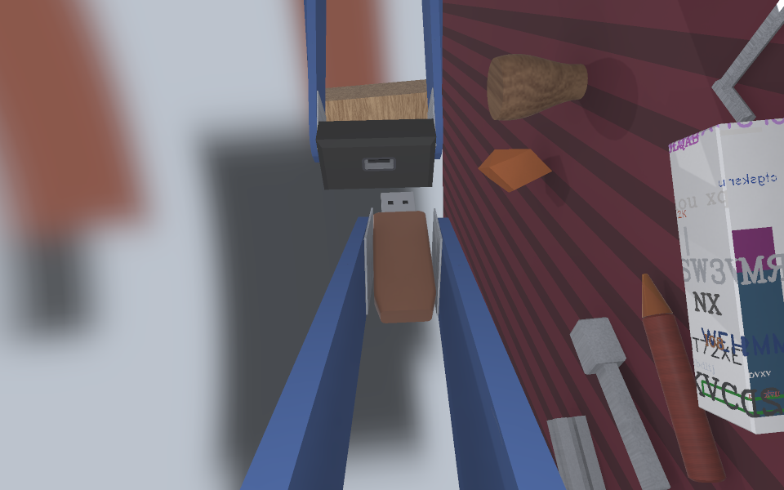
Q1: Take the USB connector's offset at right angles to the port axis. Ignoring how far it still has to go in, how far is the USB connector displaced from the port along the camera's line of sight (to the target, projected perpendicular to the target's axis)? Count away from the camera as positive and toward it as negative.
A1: -9.4 mm
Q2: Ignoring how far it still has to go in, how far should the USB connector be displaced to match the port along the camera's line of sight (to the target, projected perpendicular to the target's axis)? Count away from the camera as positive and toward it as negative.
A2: +9.4 mm
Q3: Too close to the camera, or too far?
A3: Too close.
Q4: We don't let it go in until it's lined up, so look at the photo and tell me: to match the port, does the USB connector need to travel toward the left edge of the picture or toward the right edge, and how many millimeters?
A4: Toward the left edge, 6.8 mm
